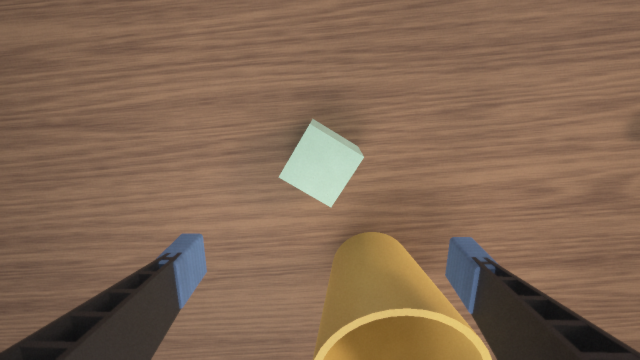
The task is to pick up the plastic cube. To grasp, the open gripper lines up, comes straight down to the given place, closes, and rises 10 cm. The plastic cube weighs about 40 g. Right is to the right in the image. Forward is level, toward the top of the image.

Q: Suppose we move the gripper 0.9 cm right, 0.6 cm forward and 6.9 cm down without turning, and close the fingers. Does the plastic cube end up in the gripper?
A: No.

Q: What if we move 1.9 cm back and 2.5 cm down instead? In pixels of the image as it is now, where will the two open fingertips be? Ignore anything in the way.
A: (226, 262) and (425, 265)

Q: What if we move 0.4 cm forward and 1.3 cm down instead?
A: (214, 233) and (437, 236)

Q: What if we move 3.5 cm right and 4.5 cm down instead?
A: (294, 215) and (478, 217)

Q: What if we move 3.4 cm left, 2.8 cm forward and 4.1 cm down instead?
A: (167, 168) and (360, 170)
